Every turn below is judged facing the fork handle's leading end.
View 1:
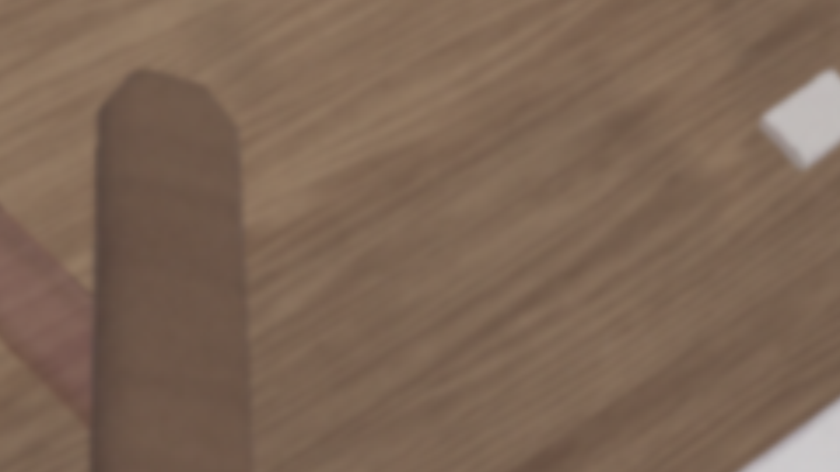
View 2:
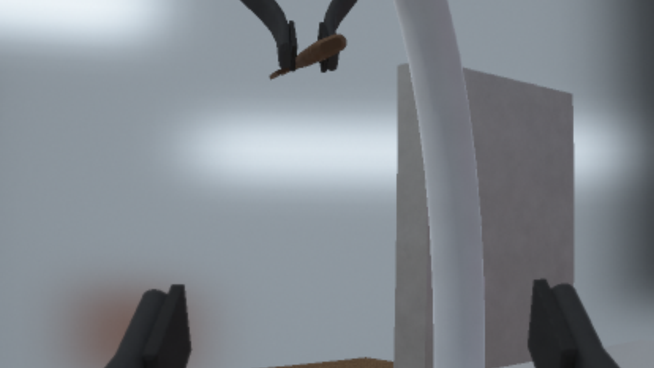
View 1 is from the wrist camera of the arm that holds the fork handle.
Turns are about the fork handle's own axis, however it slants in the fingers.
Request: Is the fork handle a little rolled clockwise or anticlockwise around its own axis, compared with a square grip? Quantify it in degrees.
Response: 24 deg anticlockwise

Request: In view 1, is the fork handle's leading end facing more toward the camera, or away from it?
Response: Away
